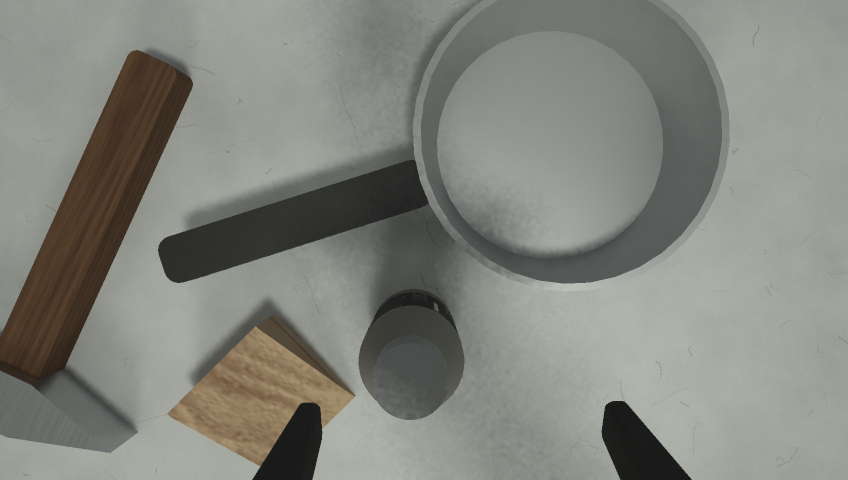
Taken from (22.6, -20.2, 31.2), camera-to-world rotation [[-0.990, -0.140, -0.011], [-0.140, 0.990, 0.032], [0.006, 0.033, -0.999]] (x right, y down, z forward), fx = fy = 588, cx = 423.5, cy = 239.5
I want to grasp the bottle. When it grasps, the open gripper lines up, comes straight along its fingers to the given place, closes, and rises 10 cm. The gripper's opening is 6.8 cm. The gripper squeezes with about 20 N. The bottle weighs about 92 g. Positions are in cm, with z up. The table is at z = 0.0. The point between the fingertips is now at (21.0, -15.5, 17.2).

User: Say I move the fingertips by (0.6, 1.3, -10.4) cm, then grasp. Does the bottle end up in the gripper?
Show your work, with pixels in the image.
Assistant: Open fingertips: (344, 364) and (506, 364)
Their height above the table: 6.8 cm
Way in: clear.
The fingers overlap it by 3.5 cm from their tips.
Width at the pads: 4.3 cm
Once gripped, the pads press on it head-on.
Weight: about 92 g
Center of mass: (412, 347)
The pads can hold that.
Answer: Yes.

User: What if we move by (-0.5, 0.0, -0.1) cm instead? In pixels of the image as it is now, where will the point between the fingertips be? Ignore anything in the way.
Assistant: (482, 421)

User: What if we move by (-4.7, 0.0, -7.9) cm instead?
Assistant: (570, 366)

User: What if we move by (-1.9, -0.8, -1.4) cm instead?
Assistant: (533, 380)

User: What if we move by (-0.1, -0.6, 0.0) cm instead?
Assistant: (469, 397)

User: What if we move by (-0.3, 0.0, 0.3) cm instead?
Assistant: (474, 426)

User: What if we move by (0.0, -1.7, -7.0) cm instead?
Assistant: (455, 307)
